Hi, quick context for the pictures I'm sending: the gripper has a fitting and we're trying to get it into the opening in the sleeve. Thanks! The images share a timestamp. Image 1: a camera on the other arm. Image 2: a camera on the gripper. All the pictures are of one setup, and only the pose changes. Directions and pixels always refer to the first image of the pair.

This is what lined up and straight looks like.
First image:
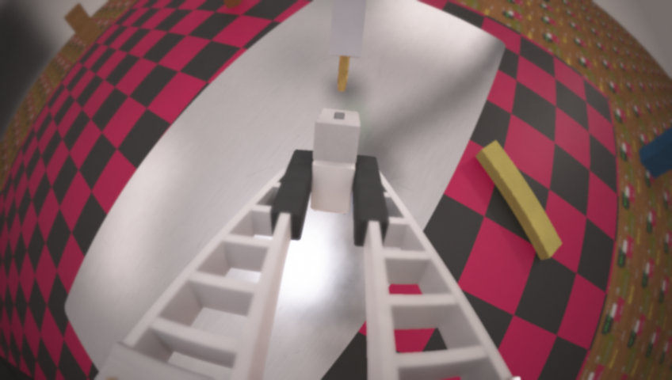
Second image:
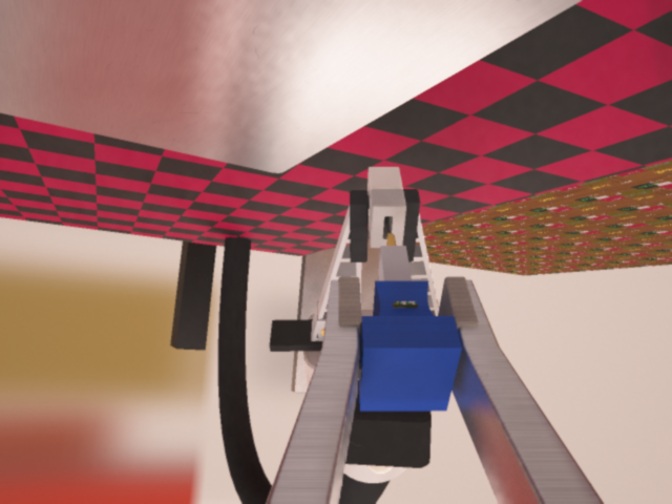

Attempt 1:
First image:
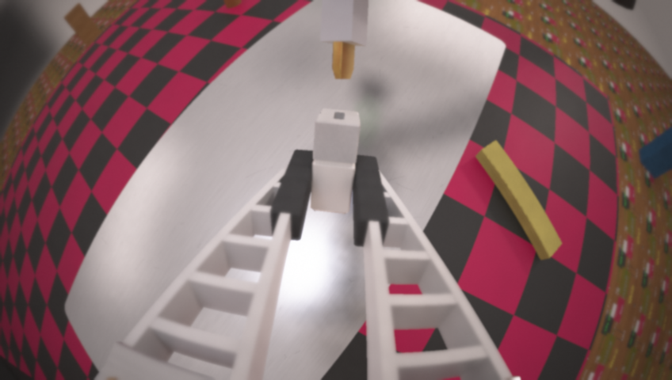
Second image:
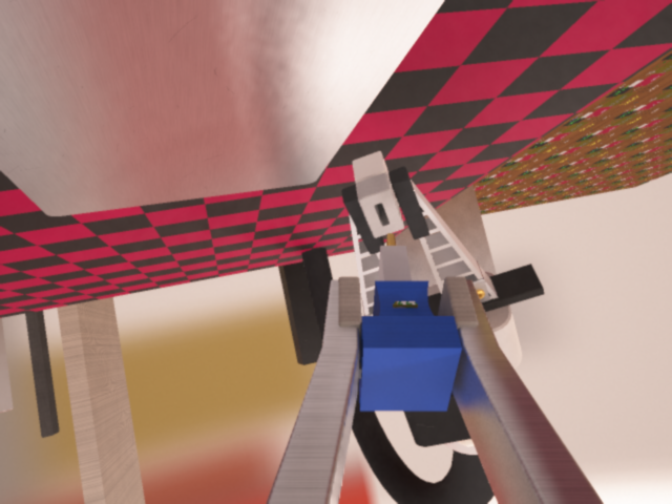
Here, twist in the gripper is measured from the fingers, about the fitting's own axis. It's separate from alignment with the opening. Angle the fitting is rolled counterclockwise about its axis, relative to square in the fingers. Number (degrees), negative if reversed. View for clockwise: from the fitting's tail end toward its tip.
0
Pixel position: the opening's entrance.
(339, 115)

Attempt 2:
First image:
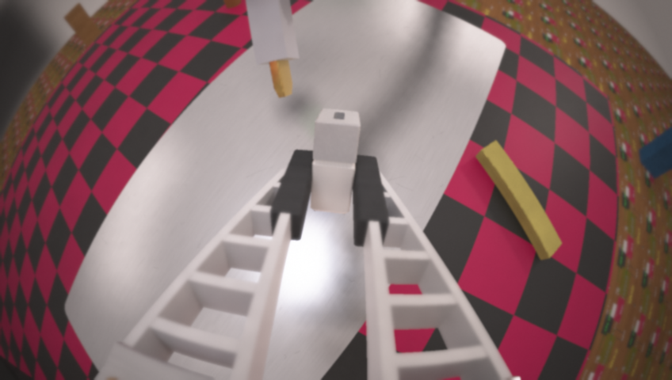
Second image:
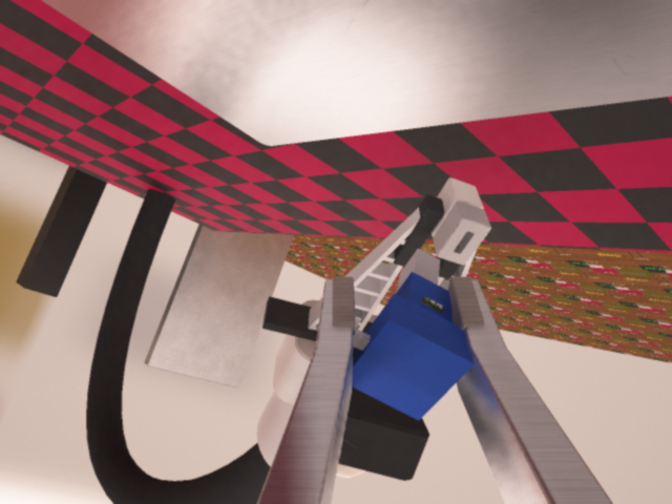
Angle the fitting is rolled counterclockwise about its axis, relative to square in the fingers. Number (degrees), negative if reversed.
-25
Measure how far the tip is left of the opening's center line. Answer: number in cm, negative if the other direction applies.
1.58
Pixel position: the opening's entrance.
(339, 115)

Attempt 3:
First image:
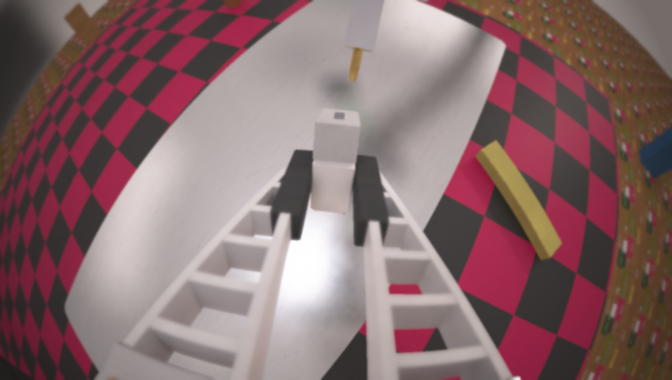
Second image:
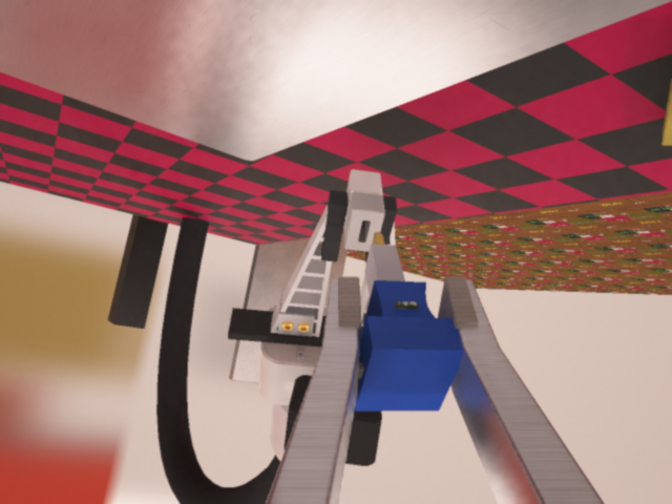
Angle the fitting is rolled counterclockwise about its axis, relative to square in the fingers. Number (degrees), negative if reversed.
-8
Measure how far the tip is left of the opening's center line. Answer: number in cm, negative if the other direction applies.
-0.27
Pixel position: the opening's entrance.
(339, 115)
